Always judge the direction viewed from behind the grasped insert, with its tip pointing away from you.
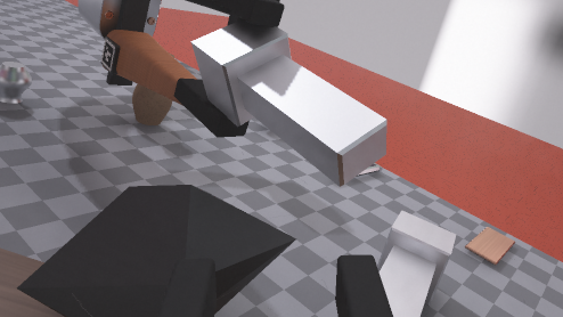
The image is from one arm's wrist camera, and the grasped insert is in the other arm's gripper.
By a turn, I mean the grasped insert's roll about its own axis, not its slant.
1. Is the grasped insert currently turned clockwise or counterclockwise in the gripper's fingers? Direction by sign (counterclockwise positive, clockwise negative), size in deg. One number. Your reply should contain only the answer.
-30.8
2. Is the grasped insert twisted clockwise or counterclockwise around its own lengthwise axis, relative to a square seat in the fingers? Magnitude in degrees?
30.8° clockwise
